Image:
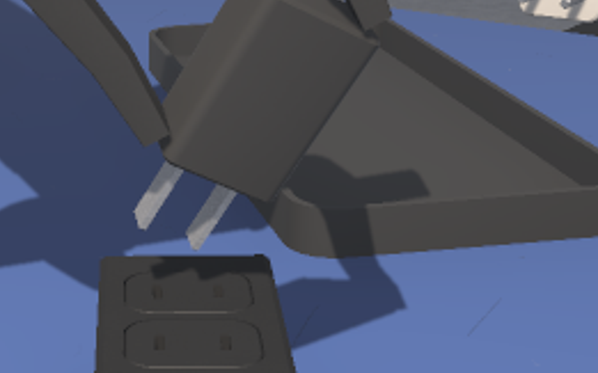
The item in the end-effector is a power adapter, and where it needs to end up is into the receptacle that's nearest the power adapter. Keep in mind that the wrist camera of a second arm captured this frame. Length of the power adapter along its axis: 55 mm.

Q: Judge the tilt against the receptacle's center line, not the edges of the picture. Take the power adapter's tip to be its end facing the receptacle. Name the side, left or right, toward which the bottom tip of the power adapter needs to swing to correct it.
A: right
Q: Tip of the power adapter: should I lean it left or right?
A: Right.
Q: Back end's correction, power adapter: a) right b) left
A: b
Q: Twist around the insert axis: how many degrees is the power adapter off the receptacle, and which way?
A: 13°, counterclockwise
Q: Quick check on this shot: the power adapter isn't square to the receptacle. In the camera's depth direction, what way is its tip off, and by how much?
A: Away from the camera, 5°
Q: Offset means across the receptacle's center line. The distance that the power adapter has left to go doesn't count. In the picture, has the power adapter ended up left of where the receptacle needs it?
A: Yes
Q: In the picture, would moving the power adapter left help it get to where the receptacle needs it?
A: No
